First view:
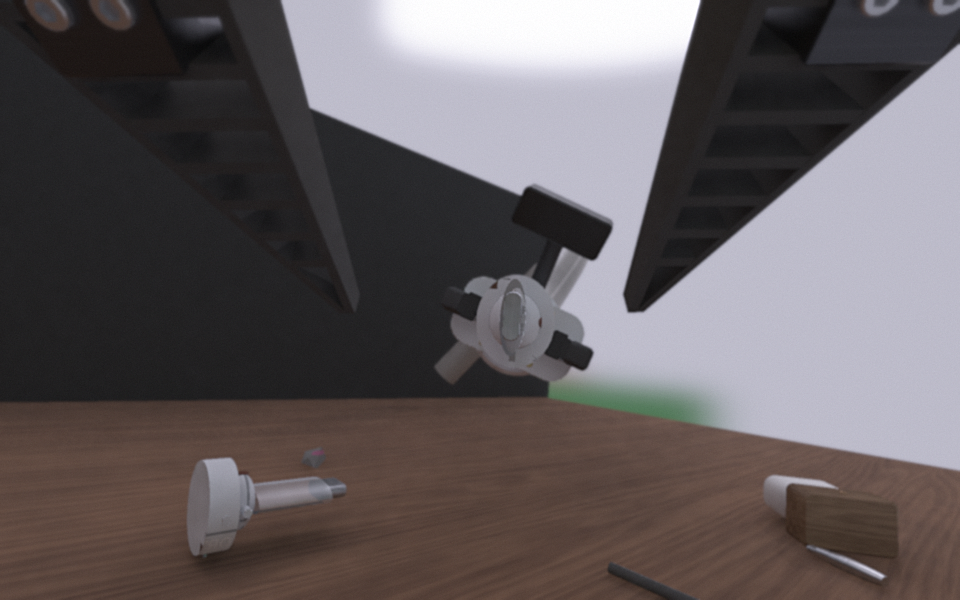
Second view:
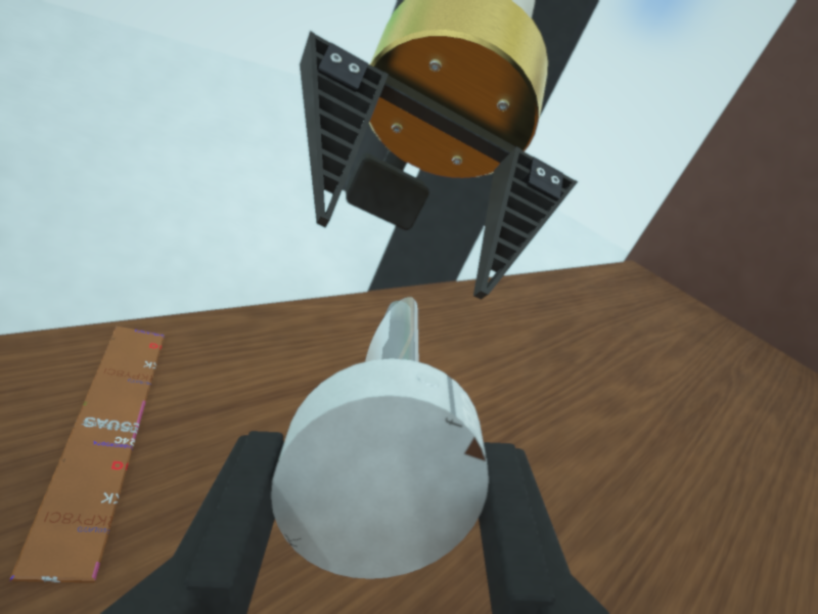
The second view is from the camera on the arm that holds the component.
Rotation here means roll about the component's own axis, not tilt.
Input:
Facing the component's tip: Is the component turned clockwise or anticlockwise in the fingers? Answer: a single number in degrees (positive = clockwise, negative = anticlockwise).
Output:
-20
